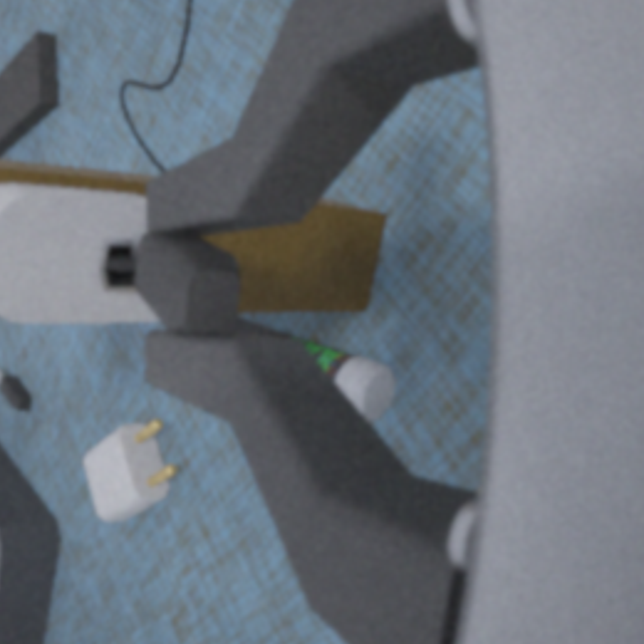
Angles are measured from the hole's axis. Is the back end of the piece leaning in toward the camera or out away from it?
toward
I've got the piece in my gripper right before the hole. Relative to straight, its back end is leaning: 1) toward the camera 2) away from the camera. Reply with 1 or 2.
1
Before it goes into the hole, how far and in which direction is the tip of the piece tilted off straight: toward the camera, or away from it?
21° away from the camera
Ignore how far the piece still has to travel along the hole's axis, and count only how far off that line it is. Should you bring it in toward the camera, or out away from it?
In toward the camera
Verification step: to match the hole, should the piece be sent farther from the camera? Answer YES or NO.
NO
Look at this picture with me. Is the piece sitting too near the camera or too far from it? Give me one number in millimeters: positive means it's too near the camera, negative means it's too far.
-2.3 mm
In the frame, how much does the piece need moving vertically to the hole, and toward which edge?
4.2 mm, toward the bottom edge
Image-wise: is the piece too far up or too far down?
Too far up
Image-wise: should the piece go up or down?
Down
